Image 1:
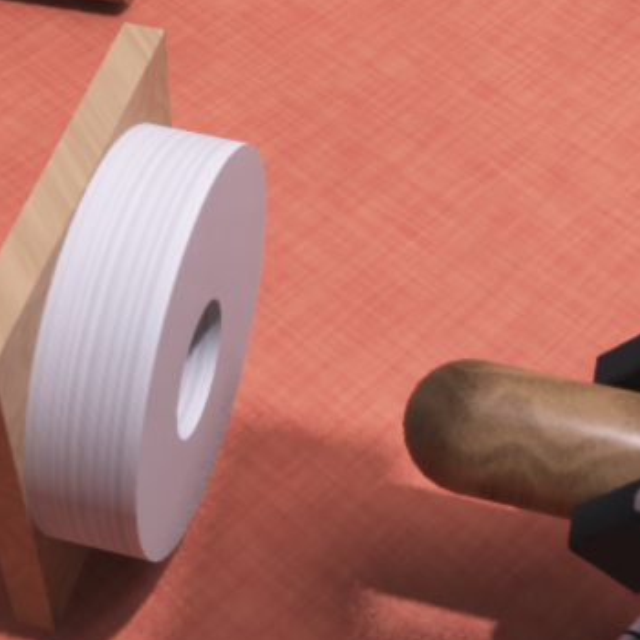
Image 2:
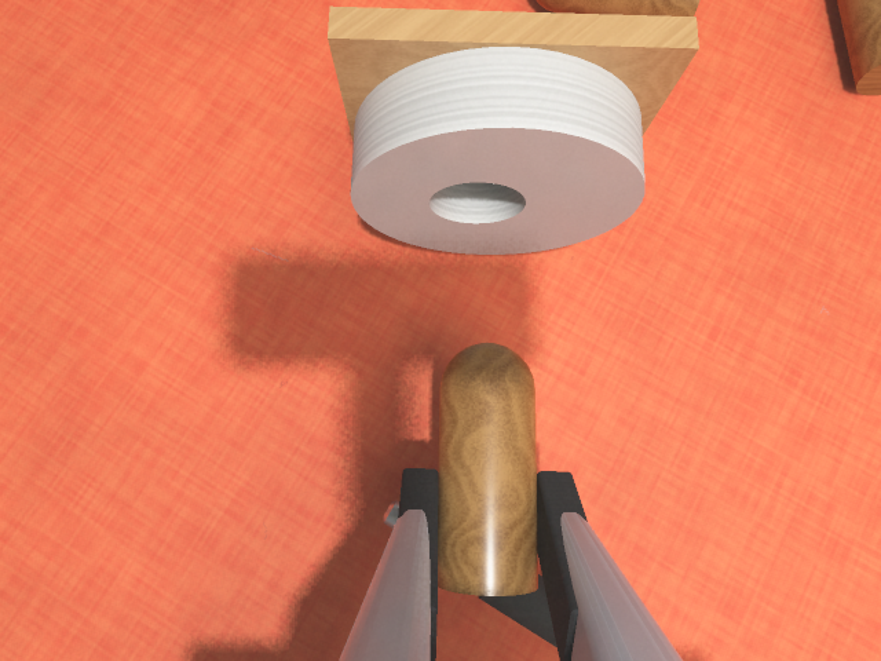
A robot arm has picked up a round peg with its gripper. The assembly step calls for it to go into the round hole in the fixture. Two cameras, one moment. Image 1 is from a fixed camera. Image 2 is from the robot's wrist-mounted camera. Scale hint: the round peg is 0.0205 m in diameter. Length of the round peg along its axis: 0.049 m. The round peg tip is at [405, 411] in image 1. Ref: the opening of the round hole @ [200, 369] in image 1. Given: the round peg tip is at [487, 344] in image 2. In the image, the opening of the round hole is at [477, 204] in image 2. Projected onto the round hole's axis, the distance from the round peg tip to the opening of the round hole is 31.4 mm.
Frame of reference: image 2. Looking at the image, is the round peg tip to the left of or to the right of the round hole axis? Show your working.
Tip at [487, 344], round hole at [477, 204]
Gap along the axis ≈ 31.4 mm
Pushed straight in, it lands at [487, 210]
Its miss has a component of 10.8 px right
Scale that way ≈ 4.4 px/mm
Offset = 10.8 / 4.4 = 2.5 mm
Final answer: right

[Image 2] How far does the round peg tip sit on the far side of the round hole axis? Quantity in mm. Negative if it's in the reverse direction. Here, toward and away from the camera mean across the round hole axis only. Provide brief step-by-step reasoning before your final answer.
Image 2: tip at [487, 344], round hole at [477, 204]
Image 1: tip at [405, 411], round hole at [200, 369]
Let g be the gap along the axis, d the offset away from image 2's camera, and s the offset to the right in image 2
s ≈ 2.5 mm
In image 2 it looks 29.9 mm out along the axis: 0.91 g + 0.41 d = 29.9
In image 1 it looks -0.5 mm across the axis (down is positive): 0.5 d - 0.87 s = -0.5
Solving: g = 31.3 mm, d = 3.4 mm
Final answer: 3.4

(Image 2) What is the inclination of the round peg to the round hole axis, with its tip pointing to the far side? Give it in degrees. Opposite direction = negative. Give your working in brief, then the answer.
If it were straight, the round peg would be seen about 79° from end-on
It's seen about 79° from end-on
Its back end leans 79 - 79 = 0°
Final answer: 0

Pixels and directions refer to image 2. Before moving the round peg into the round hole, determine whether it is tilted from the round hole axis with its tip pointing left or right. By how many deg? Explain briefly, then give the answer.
Tip at [487, 344]
30 mm back along its center line: [486, 486]
If it were straight, that would be at [486, 486]
The difference has a component of 0.0 px right
At about 4.83 px/mm, that's 0.0 / 4.83 = 0.0 mm
Its back end leans asin(0.0 / 30) = 0° that way
Final answer: 0°
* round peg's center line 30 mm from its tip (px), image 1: [603, 455]
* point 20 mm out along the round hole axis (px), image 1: [328, 397]
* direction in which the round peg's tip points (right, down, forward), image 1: [-0.97, -0.20, 0.13]
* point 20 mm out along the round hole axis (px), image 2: [476, 290]
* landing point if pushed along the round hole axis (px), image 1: [206, 367]
